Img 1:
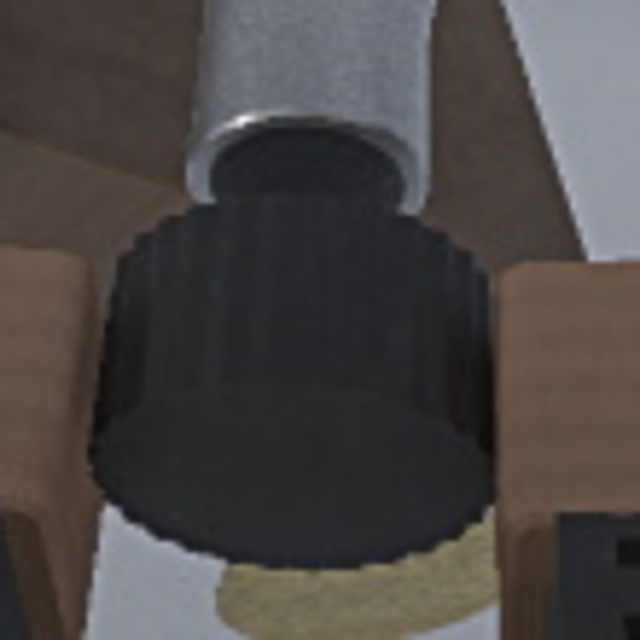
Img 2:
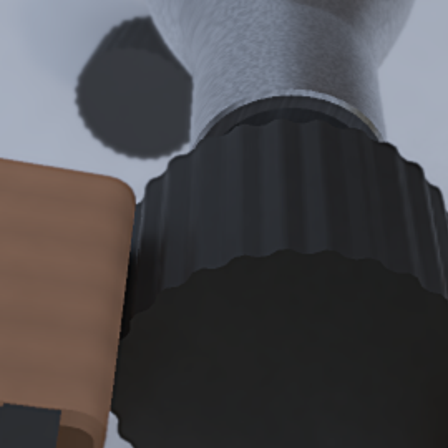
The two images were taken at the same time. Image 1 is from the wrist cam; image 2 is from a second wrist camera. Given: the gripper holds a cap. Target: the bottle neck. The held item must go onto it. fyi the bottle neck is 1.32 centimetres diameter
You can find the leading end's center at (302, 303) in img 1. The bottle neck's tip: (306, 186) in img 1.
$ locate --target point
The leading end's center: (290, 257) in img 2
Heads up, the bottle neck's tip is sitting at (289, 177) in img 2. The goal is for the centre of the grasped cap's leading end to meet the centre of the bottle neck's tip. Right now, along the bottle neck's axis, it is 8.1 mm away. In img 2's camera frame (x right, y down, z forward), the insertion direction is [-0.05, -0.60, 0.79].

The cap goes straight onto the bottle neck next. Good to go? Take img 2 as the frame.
Yes. It's lined up and straight, so slide it straight on.
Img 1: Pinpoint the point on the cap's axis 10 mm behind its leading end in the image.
(293, 462)
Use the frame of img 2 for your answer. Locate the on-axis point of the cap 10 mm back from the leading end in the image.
(295, 376)
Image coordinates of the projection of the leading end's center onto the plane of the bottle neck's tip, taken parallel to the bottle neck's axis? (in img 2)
(287, 177)
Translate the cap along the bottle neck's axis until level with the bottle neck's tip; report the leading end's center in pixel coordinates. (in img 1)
(309, 186)
